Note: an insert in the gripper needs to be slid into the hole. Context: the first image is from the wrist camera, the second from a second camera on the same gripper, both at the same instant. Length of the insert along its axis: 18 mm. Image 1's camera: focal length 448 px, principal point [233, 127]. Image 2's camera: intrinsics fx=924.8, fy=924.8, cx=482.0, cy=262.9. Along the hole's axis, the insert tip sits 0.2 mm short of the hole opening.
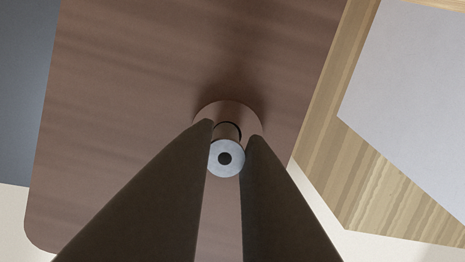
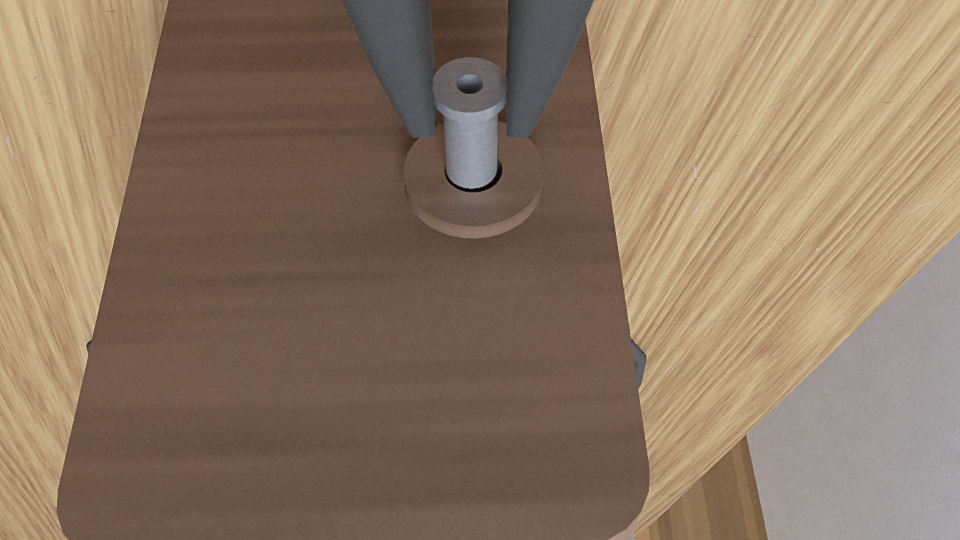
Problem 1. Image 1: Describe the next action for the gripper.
It's lined up and straight, so push it straight in.
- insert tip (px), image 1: [225, 135]
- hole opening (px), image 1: [226, 135]
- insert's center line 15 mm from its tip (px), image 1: [224, 153]
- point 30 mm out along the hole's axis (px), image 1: [225, 178]
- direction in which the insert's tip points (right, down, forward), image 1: [0.00, -0.32, 0.95]
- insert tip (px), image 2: [471, 168]
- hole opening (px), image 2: [473, 169]
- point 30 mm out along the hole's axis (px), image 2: [470, 21]
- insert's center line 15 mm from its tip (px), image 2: [470, 101]
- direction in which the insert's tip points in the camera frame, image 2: [0.00, 0.56, 0.83]
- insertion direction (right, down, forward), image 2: [0.00, 0.55, 0.83]
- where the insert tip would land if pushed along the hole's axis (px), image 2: [471, 169]
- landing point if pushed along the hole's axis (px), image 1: [225, 134]
